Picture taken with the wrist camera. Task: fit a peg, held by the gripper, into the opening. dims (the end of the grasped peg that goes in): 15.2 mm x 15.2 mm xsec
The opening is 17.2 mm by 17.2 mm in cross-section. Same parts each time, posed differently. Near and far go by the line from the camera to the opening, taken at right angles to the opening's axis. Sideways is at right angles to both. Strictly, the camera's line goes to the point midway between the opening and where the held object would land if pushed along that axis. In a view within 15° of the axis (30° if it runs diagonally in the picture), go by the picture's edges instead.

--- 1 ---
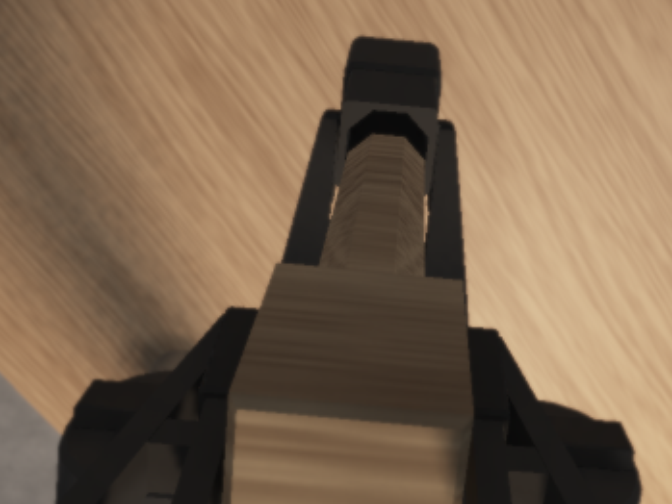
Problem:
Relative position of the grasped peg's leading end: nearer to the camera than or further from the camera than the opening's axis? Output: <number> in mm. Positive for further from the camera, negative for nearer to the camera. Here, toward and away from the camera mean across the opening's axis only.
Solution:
-0.4

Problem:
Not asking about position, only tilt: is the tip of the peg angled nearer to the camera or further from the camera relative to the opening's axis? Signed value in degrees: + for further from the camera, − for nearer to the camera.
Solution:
3

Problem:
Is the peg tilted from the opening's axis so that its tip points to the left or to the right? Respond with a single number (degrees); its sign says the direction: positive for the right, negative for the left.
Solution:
1

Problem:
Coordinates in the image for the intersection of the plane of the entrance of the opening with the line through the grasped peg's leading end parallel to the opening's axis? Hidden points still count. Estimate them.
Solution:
(386,147)

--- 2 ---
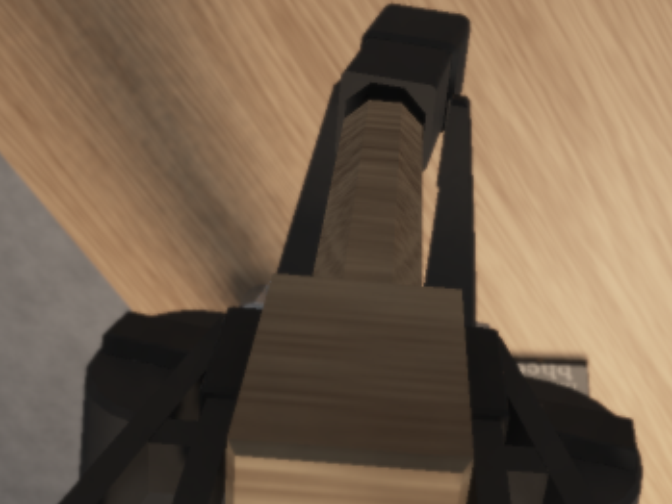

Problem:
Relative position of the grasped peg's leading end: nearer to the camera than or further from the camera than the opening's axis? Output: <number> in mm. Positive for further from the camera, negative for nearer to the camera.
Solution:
-3.4

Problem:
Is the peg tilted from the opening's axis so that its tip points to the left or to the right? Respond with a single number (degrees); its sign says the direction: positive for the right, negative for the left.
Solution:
-10

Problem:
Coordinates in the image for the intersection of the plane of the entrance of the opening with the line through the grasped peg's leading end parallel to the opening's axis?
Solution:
(394,111)

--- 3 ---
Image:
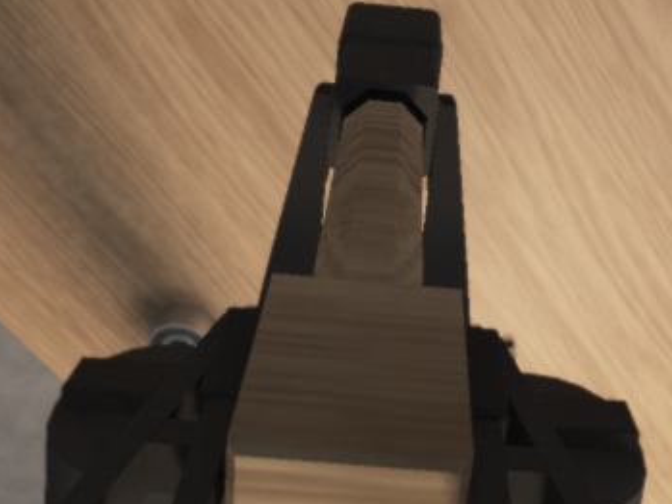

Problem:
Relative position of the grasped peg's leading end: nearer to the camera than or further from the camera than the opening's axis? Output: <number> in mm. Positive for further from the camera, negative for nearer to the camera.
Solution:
0.0

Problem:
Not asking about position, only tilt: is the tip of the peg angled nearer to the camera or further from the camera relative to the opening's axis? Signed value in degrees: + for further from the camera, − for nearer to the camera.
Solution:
0

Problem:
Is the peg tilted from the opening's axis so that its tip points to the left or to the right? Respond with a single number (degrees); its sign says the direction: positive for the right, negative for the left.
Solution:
0

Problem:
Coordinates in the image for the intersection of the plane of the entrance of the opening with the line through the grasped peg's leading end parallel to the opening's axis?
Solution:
(382,129)

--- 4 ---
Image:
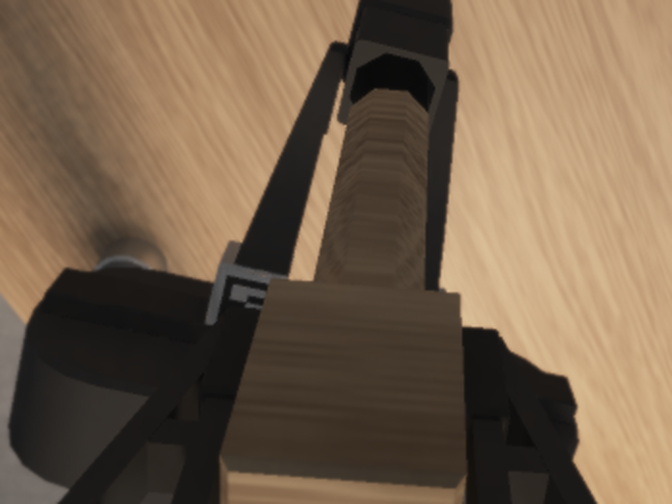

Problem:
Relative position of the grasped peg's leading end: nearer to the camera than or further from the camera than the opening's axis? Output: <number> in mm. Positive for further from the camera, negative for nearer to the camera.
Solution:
-0.9

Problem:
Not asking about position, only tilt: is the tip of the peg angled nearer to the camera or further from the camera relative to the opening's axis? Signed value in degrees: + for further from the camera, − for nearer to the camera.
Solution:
-1

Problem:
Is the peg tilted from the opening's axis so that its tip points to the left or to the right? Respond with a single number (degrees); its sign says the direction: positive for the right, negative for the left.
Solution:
0

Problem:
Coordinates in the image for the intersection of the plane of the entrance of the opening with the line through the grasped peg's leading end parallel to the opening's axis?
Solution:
(392,89)

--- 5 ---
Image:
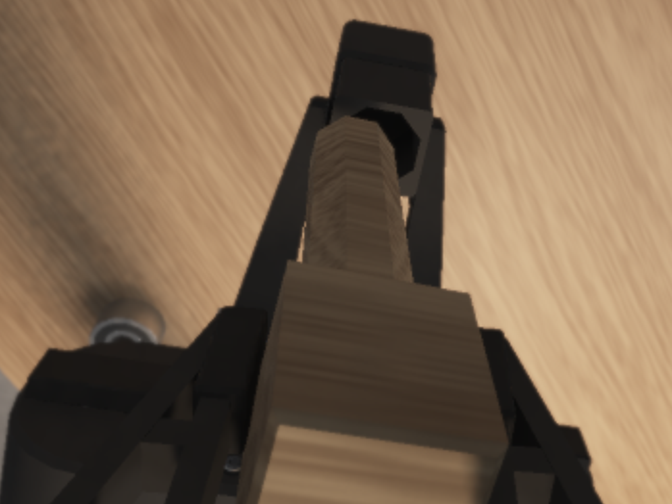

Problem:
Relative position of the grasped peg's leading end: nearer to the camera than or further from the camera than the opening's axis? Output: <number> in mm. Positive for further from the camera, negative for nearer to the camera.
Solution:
-1.5

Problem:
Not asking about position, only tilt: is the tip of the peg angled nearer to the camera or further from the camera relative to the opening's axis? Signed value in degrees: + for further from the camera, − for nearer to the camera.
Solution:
3

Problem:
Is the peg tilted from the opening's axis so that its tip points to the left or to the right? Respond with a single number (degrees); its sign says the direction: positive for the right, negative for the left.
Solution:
-4

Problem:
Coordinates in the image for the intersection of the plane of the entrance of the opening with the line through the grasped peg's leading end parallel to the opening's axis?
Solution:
(353,139)

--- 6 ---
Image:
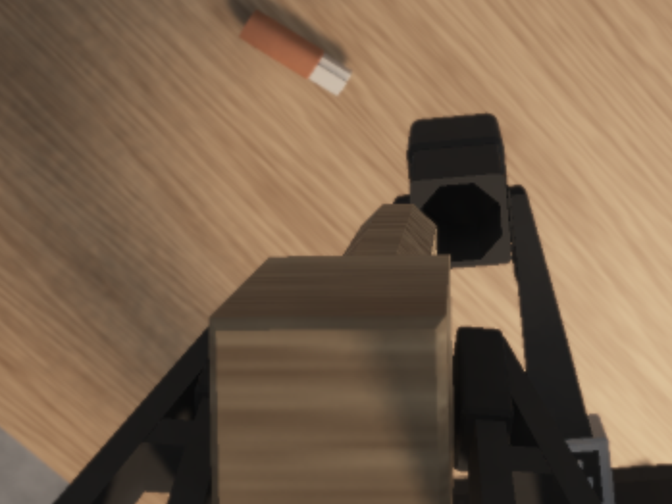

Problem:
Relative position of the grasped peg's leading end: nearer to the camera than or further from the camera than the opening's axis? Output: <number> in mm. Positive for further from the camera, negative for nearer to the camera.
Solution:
0.6

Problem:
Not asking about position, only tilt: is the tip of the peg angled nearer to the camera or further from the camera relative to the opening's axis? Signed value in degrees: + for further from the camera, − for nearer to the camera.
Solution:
11

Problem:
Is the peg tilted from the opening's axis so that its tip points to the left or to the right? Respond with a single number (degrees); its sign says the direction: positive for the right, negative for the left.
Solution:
2

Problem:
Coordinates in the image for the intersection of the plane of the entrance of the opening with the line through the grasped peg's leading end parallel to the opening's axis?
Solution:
(401,223)

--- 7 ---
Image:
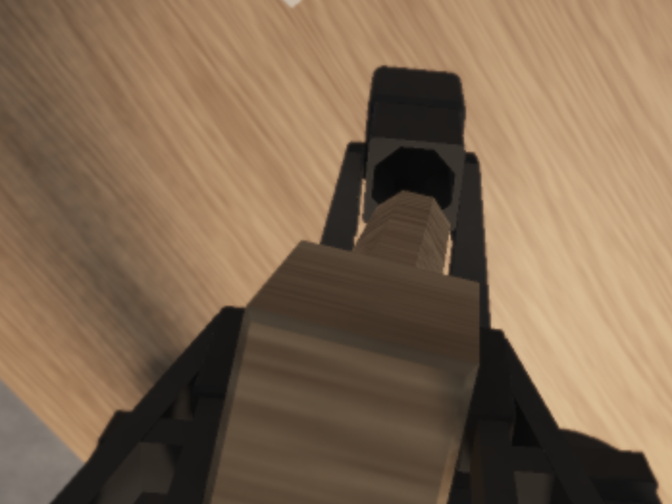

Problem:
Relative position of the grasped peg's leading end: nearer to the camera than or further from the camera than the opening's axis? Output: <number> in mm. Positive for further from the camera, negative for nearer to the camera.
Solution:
4.4

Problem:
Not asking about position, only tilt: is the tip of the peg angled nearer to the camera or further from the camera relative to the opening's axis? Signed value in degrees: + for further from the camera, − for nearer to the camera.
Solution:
15

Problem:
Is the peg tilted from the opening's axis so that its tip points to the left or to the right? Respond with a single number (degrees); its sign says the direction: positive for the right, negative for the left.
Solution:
4

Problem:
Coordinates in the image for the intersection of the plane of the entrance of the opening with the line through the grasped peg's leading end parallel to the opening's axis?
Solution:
(410,204)

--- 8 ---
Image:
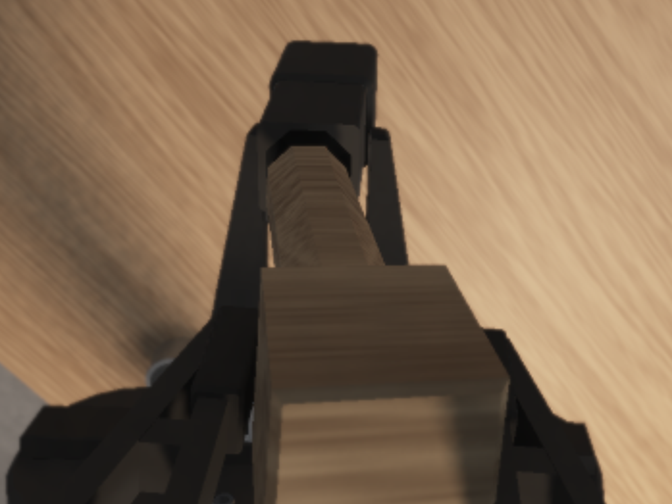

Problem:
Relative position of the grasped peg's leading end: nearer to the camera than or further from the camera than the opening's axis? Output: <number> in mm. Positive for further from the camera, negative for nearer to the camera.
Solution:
0.6

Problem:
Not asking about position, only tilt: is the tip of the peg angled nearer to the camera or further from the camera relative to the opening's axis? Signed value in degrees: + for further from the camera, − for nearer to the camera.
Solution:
11

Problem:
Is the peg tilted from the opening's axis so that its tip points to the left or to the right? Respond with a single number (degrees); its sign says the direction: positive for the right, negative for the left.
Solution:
-10

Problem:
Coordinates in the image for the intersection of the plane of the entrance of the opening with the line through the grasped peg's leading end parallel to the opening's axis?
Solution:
(308,171)
